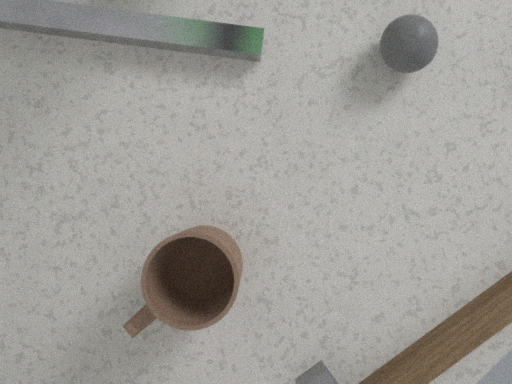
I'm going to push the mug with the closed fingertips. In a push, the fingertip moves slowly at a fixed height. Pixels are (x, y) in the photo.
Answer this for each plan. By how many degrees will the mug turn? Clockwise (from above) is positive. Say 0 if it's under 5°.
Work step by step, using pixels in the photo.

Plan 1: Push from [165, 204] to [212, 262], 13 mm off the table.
Center of mass: [192, 275]
Looking along the push, its line passes 15 mm left of the center of mass.
Pushing on the left turns it clockwise.
Answer: 42
